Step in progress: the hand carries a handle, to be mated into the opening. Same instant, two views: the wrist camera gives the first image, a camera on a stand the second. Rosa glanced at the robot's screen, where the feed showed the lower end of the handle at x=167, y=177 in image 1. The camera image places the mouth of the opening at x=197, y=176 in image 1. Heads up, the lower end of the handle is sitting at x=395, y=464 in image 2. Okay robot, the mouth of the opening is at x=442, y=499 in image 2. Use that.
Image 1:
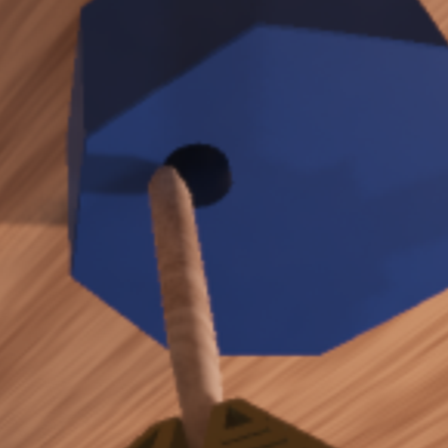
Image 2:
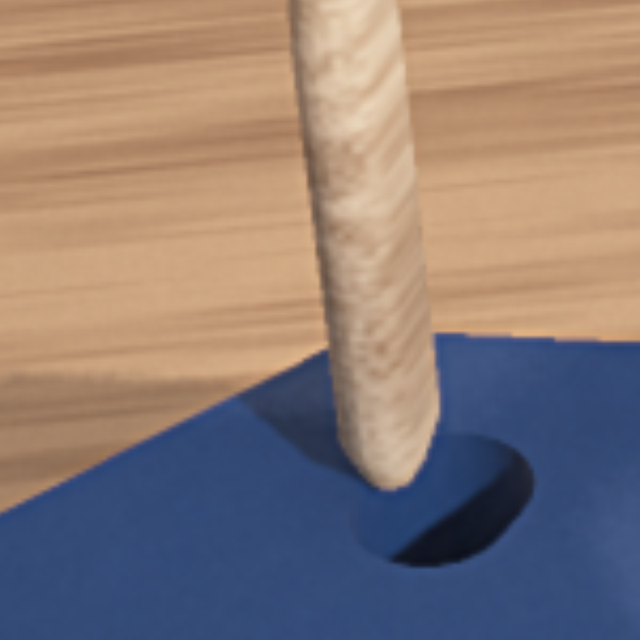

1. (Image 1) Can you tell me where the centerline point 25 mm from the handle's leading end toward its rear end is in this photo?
x=183, y=284
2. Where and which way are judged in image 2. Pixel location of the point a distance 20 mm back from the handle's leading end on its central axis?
x=369, y=247
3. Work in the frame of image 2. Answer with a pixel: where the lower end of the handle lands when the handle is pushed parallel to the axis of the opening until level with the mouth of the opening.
x=395, y=466
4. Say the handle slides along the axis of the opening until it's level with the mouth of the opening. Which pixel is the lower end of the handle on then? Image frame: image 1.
x=167, y=177
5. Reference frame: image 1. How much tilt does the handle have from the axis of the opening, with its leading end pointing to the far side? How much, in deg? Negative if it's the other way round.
0
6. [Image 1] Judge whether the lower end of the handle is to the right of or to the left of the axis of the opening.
left
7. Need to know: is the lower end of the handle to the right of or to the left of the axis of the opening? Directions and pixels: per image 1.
left
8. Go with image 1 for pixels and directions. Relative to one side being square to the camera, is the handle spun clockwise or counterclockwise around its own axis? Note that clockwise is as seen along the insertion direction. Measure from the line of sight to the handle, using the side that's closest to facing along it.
counterclockwise
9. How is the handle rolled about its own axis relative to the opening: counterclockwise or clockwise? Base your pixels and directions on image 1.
counterclockwise
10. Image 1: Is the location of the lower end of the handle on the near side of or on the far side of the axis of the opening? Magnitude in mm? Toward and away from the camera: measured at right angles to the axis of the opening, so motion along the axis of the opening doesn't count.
1 mm to the near side
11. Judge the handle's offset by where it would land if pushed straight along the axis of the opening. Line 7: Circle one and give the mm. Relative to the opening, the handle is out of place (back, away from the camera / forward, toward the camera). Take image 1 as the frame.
Forward, toward the camera, 1 mm
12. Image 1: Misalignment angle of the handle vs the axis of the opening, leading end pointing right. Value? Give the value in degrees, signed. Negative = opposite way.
0
